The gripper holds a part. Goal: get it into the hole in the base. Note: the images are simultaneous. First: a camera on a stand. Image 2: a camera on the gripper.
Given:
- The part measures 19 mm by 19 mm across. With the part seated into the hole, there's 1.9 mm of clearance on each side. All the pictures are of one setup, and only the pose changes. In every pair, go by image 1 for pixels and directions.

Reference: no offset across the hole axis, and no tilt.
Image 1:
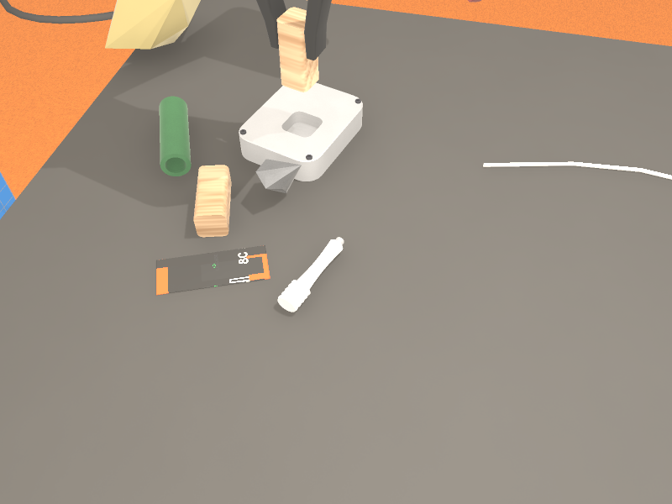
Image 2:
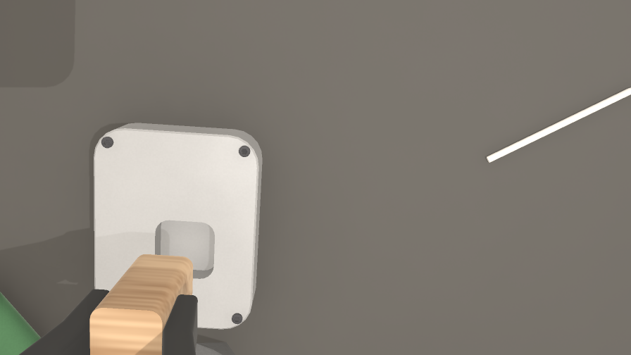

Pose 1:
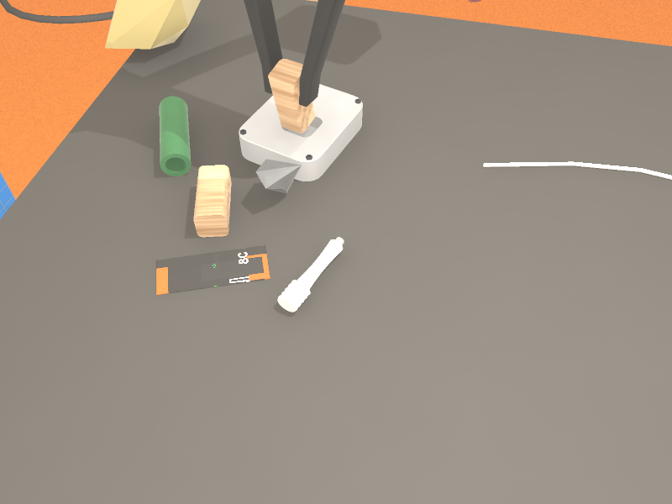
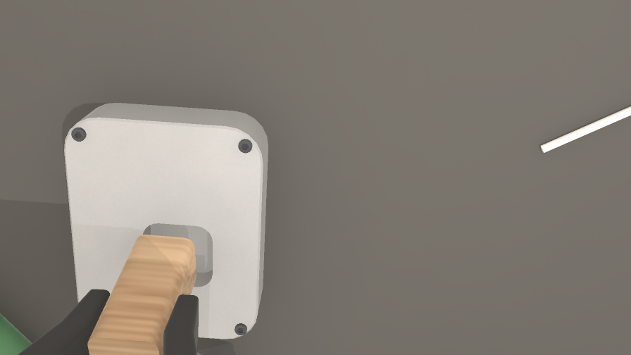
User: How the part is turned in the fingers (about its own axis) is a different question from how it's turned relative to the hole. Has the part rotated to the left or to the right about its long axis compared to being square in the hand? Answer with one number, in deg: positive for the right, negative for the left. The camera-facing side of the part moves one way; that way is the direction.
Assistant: 0

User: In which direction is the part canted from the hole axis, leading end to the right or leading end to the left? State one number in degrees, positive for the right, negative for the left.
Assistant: 7
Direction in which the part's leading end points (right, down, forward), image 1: [0.11, 0.50, 0.86]
